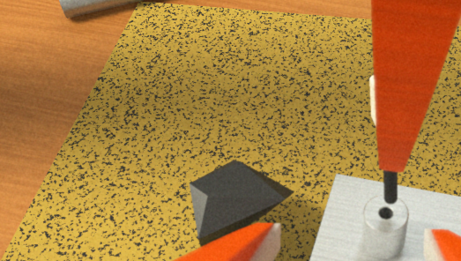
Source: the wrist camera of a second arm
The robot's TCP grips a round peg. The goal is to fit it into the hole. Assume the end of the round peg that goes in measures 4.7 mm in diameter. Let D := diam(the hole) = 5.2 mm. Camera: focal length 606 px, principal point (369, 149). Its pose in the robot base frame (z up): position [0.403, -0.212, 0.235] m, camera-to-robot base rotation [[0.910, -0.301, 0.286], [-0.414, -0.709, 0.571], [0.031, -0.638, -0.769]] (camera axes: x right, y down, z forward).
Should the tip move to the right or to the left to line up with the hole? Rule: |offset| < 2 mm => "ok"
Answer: ok
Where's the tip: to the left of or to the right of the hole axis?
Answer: Right
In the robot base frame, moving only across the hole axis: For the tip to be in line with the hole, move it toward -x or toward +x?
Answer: -x
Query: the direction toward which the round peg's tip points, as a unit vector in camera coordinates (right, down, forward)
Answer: [0.03, 0.60, 0.80]
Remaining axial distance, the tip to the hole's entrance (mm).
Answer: 8.4 mm
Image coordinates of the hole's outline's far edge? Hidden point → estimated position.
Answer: (386, 206)
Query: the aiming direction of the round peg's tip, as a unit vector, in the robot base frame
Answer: [0.08, 0.02, -1.00]
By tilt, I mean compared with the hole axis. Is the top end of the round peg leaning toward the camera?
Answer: Yes
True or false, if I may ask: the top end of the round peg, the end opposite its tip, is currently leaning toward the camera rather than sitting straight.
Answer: True
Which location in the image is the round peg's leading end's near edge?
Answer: (390, 204)
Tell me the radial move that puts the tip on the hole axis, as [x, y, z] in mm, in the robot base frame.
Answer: [-1.2, 0.2, 0.0]
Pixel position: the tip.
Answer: (390, 198)
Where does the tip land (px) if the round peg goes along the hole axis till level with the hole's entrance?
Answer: (389, 211)
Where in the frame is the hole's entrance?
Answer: (386, 212)
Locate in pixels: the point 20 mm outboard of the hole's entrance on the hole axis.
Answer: (389, 179)
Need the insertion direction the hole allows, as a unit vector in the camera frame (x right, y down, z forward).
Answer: [-0.03, 0.64, 0.77]
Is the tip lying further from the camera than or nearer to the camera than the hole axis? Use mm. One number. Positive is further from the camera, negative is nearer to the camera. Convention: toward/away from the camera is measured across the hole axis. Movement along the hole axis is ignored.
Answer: 0.4
